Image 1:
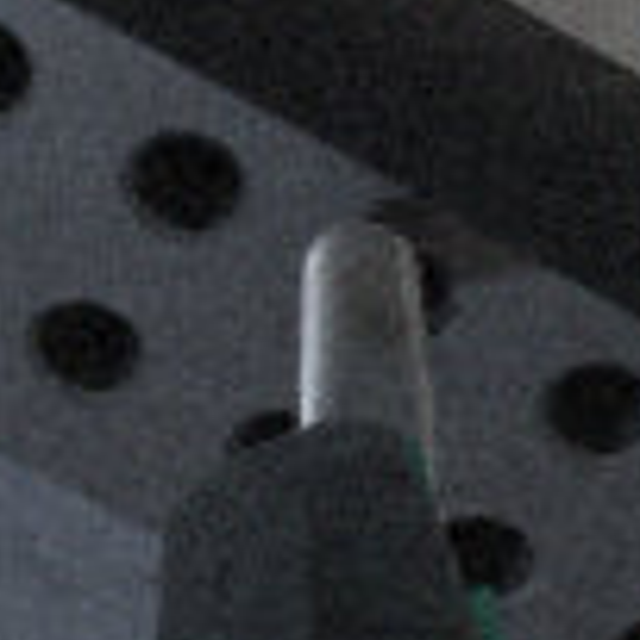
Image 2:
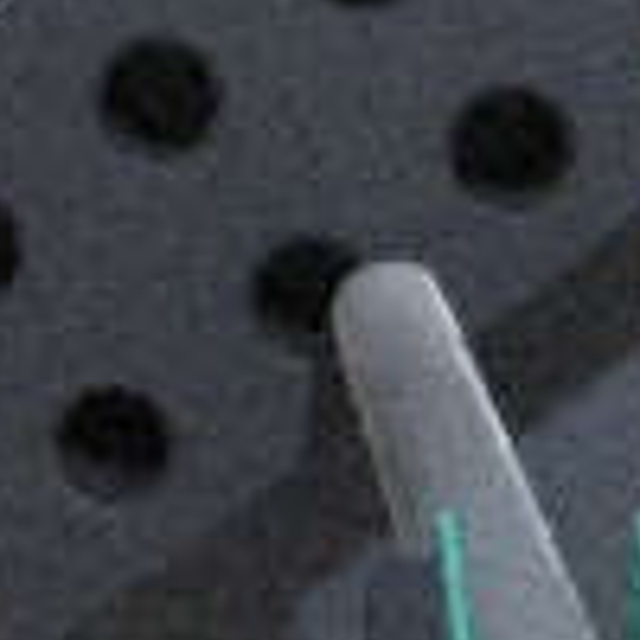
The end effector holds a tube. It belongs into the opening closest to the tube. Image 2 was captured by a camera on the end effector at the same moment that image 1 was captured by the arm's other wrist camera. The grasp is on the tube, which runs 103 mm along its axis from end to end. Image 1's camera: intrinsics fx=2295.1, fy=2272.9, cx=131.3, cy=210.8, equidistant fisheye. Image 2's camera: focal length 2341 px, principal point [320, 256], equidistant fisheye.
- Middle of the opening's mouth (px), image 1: [398, 303]
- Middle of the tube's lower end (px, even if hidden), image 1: [361, 270]
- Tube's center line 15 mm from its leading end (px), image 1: [363, 330]
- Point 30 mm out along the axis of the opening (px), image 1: [350, 482]
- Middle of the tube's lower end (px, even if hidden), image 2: [387, 312]
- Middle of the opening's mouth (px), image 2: [309, 303]
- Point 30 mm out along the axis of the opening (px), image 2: [314, 361]
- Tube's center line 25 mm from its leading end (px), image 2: [430, 425]
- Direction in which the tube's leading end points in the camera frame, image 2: [-0.12, -0.36, 0.92]
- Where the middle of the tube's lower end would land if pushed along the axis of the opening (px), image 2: [385, 303]
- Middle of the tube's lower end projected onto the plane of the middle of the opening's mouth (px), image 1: [368, 244]

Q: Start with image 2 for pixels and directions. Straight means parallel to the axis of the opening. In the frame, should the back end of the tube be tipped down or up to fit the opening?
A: up

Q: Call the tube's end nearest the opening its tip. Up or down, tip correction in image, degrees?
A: Down 13°

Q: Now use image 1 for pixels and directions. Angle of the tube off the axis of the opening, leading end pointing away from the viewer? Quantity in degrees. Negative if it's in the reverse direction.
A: 13

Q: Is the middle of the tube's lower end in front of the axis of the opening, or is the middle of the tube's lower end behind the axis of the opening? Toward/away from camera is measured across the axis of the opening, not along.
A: In front

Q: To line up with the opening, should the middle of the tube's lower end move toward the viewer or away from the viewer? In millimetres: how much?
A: Away, 5.9 mm
